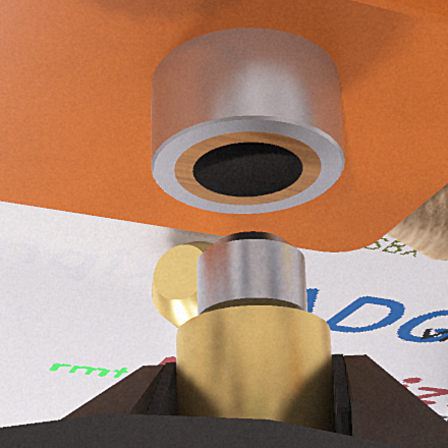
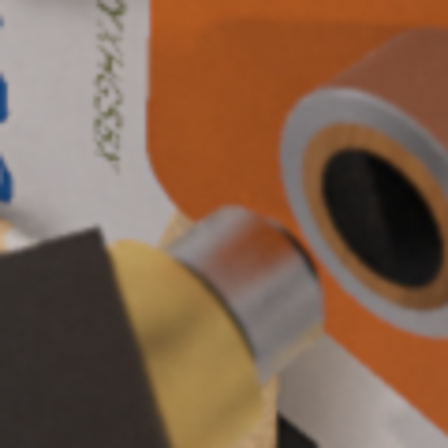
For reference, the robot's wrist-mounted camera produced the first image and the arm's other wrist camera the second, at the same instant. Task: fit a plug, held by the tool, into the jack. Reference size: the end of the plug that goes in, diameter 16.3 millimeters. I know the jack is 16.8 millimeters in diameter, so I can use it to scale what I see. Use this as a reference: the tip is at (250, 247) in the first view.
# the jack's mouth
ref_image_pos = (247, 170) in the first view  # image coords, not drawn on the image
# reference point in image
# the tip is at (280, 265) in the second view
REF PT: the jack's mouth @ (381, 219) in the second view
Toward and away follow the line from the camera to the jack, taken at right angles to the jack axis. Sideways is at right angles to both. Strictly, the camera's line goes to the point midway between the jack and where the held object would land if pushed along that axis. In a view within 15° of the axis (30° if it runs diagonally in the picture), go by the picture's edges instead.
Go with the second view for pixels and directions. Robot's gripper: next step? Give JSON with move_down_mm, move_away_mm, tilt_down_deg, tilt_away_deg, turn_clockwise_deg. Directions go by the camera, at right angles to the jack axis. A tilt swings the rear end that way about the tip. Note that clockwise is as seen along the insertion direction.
{"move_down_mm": 2.5, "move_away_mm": -3.0, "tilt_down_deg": 0, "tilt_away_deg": 0, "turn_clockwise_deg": 0}
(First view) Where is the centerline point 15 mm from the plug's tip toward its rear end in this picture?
(253, 340)
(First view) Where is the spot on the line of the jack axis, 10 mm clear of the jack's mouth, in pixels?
(249, 229)
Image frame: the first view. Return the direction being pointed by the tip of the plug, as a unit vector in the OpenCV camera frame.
[-0.02, -0.94, 0.35]
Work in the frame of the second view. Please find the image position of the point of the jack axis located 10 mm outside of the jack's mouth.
(315, 270)
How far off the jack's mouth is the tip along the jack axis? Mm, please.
11.1 mm
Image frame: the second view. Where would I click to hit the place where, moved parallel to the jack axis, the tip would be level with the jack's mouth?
(353, 209)
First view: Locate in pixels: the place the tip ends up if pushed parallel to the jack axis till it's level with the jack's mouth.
(248, 183)
